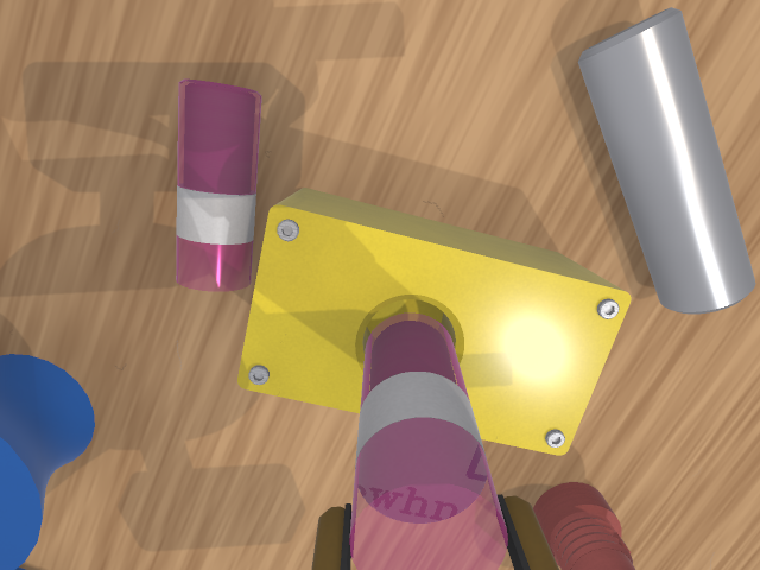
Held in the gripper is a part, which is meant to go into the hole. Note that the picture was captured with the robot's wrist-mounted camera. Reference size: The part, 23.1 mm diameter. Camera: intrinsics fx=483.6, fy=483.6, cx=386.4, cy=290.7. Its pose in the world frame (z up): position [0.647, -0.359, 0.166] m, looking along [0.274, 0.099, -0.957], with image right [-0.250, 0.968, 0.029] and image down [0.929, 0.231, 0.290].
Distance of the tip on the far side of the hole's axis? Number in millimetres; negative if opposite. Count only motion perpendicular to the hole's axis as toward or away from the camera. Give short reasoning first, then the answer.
Tip at [409, 351], hole at [410, 346]
Gap along the axis ≈ 2.2 mm
Pushed straight in, it lands at [408, 348]
Its miss has a component of 1.6 px to the far side
Scale that way ≈ 3.47 px/mm
Offset = 1.6 / 3.47 = 0.5 mm
=> +0.5
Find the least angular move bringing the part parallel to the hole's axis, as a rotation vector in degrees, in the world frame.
[0, -4, 0]
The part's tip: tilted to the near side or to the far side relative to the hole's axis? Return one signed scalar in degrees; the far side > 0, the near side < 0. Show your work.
If it were straight, the part would be seen about 24° from end-on
It's seen about 28° from end-on
Its tail end leans 28 - 24 = 4° to the far side, so its tip points to the near side
=> -4
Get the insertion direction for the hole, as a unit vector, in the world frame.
[0.00, 0.00, -1.00]
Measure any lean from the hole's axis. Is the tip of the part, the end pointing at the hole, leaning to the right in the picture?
Yes
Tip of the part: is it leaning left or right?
Right.
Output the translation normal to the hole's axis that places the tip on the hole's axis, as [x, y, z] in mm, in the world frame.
[-0.6, 0.2, 0.0]
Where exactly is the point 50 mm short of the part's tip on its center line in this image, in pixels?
[423, 495]
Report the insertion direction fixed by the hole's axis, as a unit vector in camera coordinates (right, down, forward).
[-0.03, -0.29, 0.96]
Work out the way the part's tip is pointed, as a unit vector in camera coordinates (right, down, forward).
[0.00, -0.36, 0.93]
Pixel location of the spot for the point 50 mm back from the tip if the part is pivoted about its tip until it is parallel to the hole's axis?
[432, 478]
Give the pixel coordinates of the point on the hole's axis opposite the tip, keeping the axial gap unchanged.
[410, 350]
